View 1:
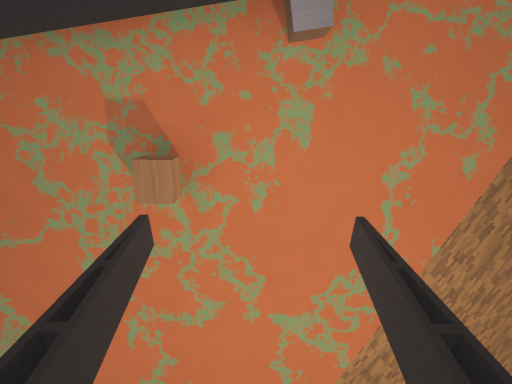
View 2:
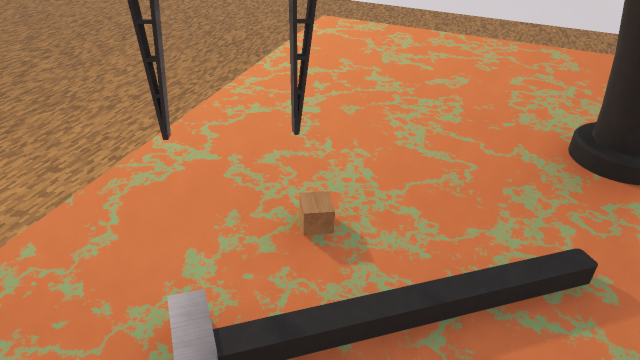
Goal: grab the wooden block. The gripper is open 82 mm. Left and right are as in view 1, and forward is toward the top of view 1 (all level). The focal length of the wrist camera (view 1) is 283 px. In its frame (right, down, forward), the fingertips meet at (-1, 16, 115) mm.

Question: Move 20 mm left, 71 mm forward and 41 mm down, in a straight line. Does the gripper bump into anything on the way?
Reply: No
